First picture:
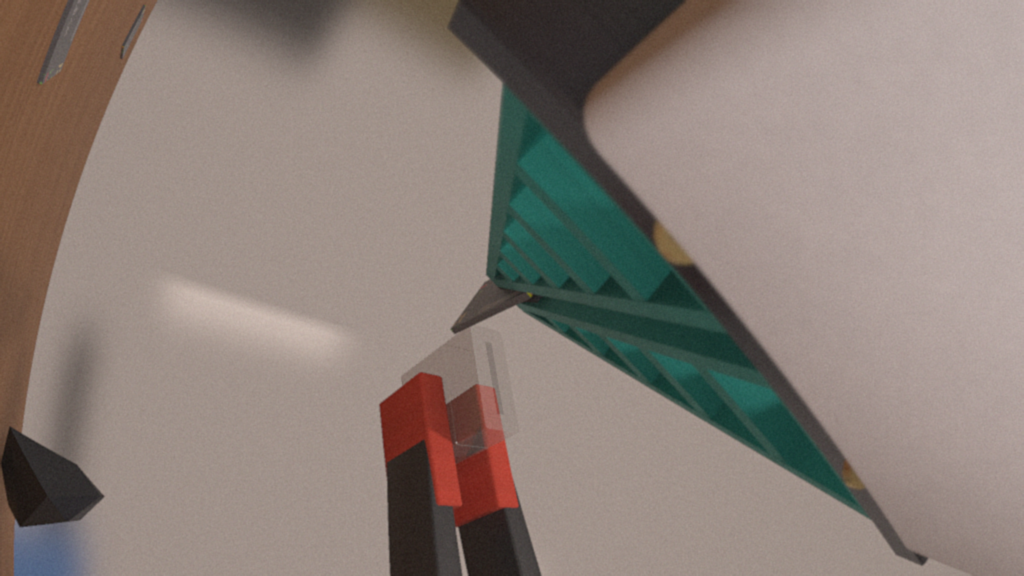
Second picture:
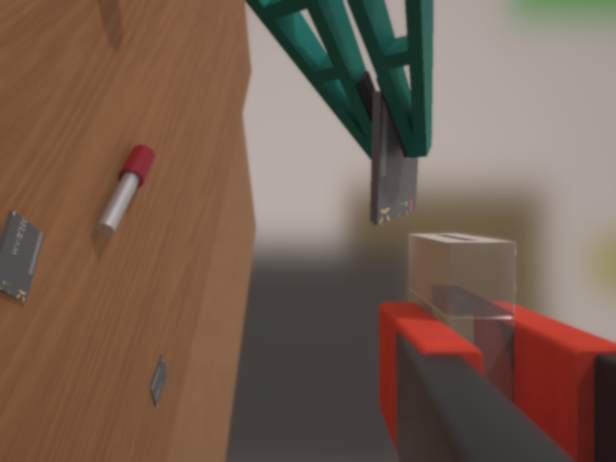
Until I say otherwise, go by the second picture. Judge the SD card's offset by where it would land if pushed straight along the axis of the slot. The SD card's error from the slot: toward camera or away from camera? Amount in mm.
Away from camera, 17.2 mm.
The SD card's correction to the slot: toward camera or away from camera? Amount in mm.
Toward camera, 17.2 mm.
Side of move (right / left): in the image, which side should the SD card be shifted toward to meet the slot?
Right
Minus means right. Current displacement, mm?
14.2 mm
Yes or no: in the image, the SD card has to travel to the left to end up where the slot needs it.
No
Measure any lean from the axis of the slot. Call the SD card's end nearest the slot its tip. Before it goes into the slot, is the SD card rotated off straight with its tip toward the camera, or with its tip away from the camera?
It's rotated with its tip away from the camera.
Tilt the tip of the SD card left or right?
Right
